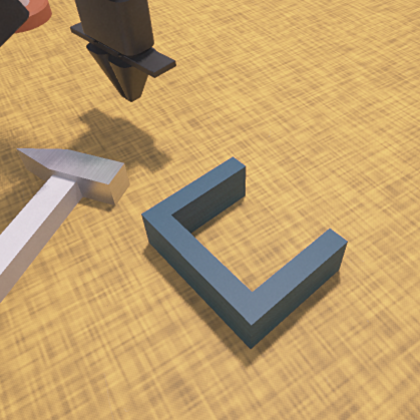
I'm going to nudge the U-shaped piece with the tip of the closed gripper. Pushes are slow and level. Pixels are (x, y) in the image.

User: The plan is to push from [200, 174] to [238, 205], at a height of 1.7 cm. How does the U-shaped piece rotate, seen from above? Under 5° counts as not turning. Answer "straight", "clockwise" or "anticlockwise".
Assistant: clockwise
